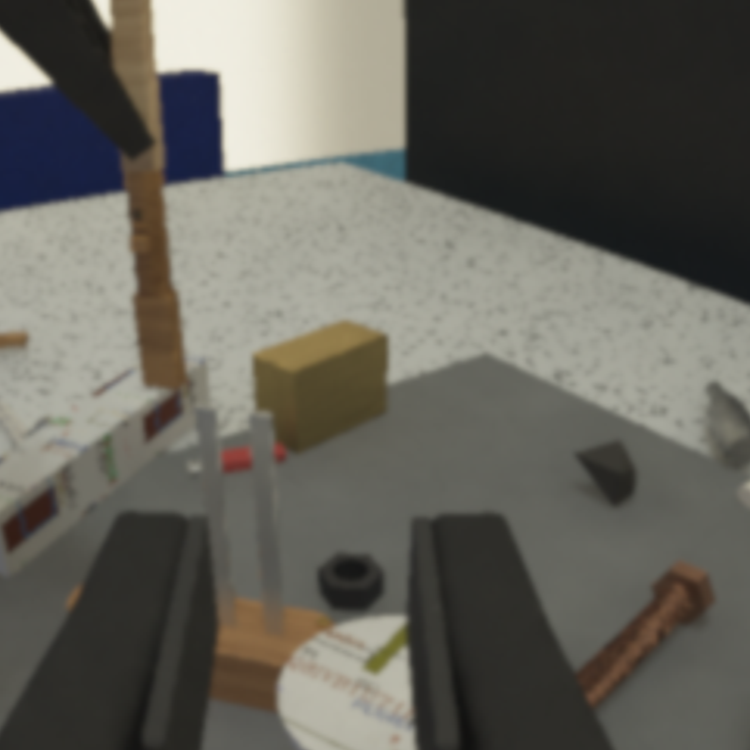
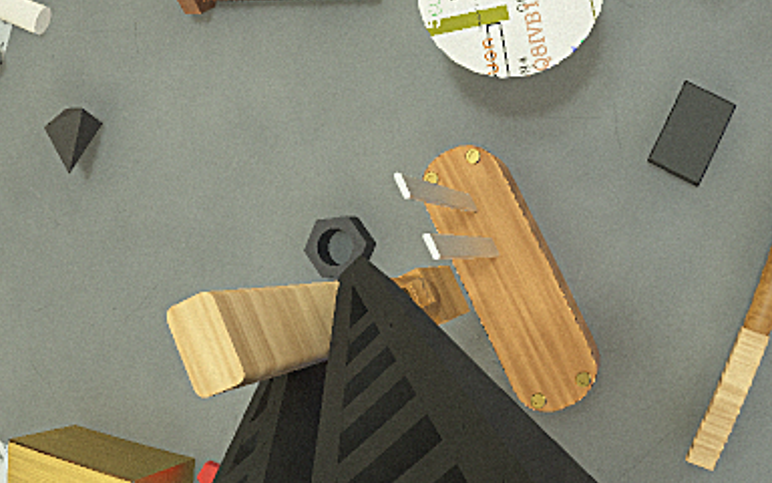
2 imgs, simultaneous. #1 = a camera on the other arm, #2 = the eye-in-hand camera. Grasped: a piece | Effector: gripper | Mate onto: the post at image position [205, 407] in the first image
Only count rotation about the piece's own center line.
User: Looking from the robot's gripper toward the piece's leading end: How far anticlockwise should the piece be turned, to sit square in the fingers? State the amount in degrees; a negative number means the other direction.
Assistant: +18.7
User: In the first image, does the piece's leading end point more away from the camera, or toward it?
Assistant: away
